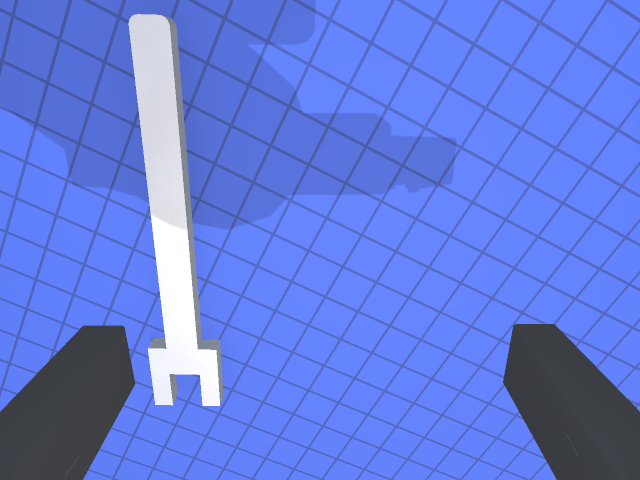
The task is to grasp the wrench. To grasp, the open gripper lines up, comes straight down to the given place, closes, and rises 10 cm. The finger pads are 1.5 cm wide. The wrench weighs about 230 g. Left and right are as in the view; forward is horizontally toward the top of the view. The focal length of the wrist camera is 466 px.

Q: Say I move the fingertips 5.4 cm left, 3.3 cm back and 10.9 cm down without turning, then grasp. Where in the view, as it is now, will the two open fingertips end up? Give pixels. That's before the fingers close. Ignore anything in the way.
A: [112, 267] and [284, 267]

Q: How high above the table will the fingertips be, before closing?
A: 1.3 cm

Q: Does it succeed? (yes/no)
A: no
